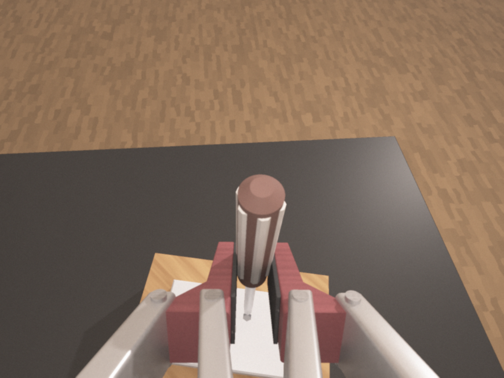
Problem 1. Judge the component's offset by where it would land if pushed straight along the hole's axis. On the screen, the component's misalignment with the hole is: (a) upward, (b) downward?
(a) upward
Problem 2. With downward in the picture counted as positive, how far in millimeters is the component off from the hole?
-1.7 mm
